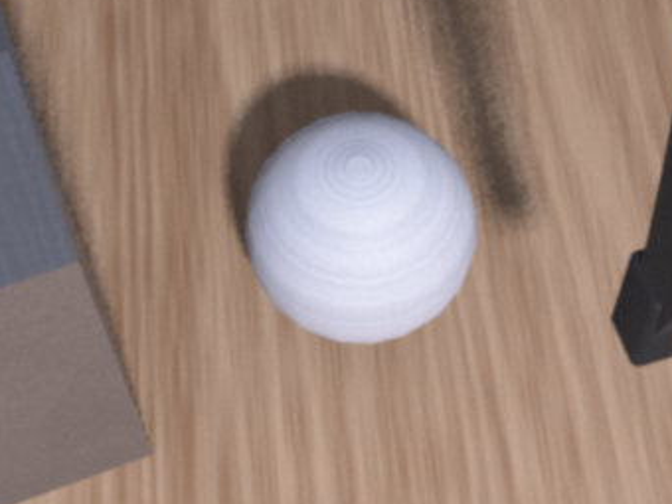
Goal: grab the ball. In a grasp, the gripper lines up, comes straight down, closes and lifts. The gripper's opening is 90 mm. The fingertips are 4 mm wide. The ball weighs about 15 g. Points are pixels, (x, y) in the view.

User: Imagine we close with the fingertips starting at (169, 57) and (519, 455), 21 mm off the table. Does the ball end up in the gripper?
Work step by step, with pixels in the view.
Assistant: Way in: clear.
The fingers overlap it by 15 mm from their tips.
Width at the pads: 34 mm
Once gripped, the pads press on it about 15° from head-on.
Weight: about 15 g
Center of mass: (361, 228), 6 mm horizontally from the middle of where it's gripped
The pads can hold that.
Answer: Yes
